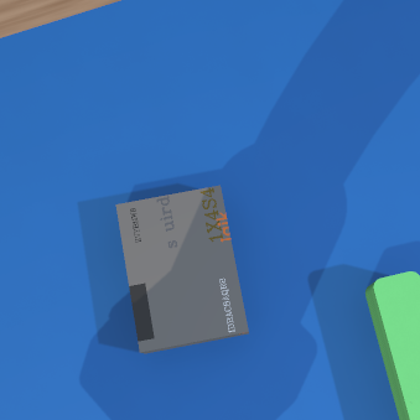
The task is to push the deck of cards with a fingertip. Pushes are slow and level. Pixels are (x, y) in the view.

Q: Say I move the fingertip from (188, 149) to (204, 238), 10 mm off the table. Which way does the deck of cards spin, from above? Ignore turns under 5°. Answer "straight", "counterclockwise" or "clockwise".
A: clockwise
